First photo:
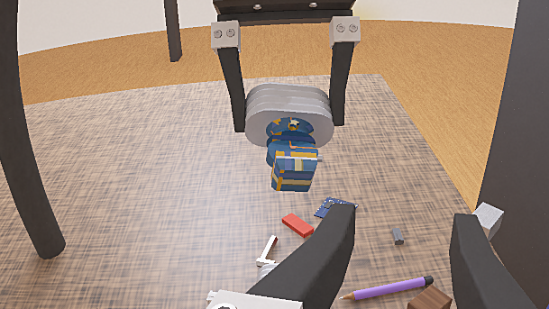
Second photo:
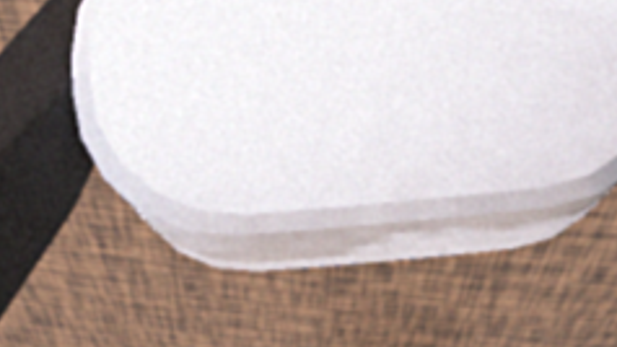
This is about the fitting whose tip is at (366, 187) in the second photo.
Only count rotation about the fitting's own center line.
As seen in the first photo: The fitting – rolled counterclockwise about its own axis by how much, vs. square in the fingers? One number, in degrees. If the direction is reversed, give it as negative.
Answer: -10
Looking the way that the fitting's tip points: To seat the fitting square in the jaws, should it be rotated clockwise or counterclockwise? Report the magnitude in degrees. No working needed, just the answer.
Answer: 10° clockwise
